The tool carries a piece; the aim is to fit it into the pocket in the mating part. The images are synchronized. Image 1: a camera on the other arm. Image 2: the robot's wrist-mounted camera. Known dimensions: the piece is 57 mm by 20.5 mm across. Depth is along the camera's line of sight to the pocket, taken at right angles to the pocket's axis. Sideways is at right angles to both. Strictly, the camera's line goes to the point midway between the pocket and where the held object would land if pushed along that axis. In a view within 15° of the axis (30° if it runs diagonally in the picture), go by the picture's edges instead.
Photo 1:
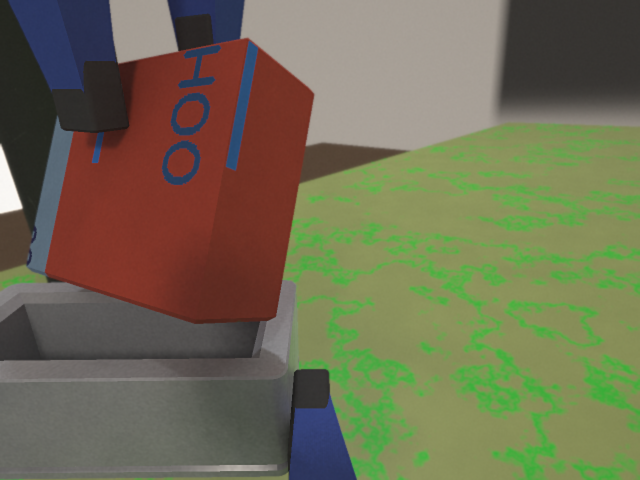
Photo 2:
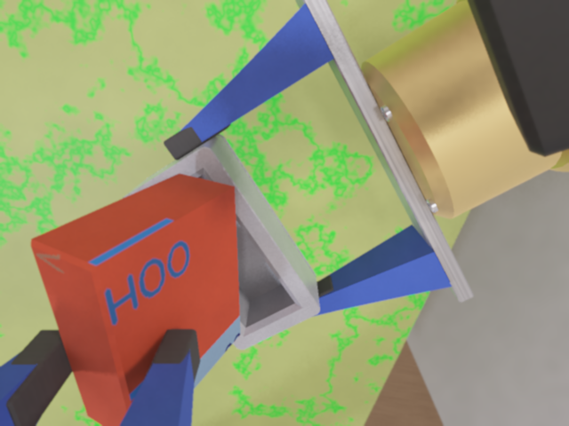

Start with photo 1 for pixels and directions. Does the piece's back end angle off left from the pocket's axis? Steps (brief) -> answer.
Leading end at (140, 294)
30 mm back along its center line: (167, 156)
If it were straight, that would be at (113, 151)
The difference has a component of 56.2 px right
At about 5.34 px/mm, that's 56.2 / 5.34 = 10.5 mm
Its back end leans asin(10.5 / 30) = 20° that way, so its leading end points left
=> no

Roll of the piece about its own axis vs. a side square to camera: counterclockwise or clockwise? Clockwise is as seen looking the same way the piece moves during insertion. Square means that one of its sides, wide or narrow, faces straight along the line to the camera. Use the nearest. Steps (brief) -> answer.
Across its leading end, its midline runs from (98, 292) to (176, 295)
Square to the camera, that would run from (92, 288) to (186, 299)
So it's rolled about 36° counterclockwise
=> counterclockwise

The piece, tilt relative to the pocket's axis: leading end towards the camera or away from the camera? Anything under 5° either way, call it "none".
towards

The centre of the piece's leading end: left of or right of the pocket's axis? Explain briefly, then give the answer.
Leading end at (140, 294), pocket at (122, 320)
Gap along the axis ≈ 6.7 mm
Pushed straight in, it lands at (146, 321)
Its miss has a component of 22.7 px right
Scale that way ≈ 5.08 px/mm
Offset = 22.7 / 5.08 = 4.5 mm
=> right

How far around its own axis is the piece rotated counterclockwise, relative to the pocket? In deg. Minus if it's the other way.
-34

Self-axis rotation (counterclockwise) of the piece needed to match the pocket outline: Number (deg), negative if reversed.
+34

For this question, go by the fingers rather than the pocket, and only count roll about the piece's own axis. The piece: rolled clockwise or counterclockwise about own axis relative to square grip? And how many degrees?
clockwise, 2°

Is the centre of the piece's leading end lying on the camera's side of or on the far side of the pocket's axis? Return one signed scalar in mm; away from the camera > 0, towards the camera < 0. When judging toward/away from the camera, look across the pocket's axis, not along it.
-2.6

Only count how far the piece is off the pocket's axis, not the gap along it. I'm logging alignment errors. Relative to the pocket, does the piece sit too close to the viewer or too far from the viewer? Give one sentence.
It sits too close to the viewer.
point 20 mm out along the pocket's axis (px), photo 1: (104, 235)
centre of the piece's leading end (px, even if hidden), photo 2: (213, 258)
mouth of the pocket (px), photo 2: (225, 260)
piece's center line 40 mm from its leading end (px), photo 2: (114, 336)
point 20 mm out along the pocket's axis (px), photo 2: (214, 292)
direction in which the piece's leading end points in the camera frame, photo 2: [0.46, -0.39, 0.80]
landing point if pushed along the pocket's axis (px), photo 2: (217, 249)
